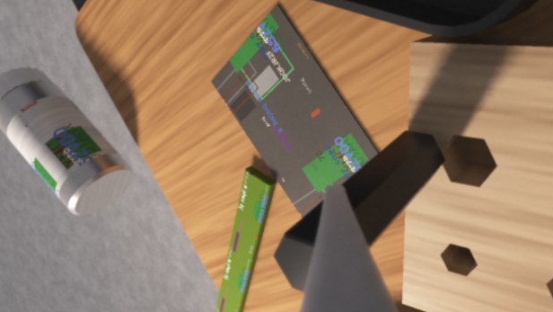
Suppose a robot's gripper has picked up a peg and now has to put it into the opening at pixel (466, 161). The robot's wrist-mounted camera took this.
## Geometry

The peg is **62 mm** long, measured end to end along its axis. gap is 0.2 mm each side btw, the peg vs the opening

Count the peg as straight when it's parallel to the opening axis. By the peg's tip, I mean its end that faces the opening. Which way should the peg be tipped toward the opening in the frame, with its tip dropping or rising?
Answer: dropping

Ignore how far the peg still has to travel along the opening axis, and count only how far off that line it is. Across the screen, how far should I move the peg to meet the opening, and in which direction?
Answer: 14.2 mm to the right

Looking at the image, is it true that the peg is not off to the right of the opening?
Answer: Yes

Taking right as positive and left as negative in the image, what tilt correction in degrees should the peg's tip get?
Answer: -1.7°

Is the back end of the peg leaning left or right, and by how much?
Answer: Left, 1.7°
